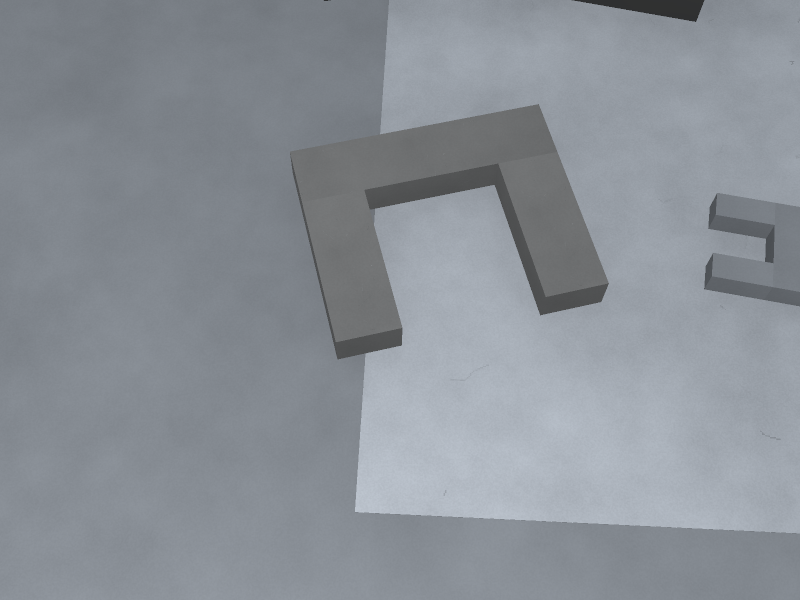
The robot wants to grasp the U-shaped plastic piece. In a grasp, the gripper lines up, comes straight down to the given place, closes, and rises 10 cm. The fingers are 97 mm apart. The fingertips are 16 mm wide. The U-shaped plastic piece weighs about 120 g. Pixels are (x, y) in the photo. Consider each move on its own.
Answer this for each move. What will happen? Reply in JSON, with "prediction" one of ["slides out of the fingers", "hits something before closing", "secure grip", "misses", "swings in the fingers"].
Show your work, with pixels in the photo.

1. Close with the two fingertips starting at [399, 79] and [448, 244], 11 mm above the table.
Way in: clear.
The fingers overlap it by 6 mm from their tips.
Width at the pads: 28 mm
Once gripped, the pads press on it head-on.
Weight: about 120 g
Center of mass: [438, 210], 27 mm horizontally from the middle of where it's gripped
The pads can hold that.
Answer: {"prediction": "secure grip"}

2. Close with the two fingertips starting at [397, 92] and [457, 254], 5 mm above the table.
Way in: clear.
The fingers overlap it by 12 mm from their tips.
Width at the pads: 29 mm
Once gripped, the pads press on it head-on.
Weight: about 120 g
Center of mass: [438, 210], 28 mm horizontally from the middle of where it's gripped
The pads can hold that.
Answer: {"prediction": "secure grip"}

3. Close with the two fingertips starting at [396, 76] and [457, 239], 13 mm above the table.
Way in: clear.
The fingers overlap it by 4 mm from their tips.
Width at the pads: 28 mm
Once gripped, the pads press on it head-on.
Weight: about 120 g
Center of mass: [438, 210], 27 mm horizontally from the middle of where it's gripped
The pads can hold that.
Answer: {"prediction": "secure grip"}
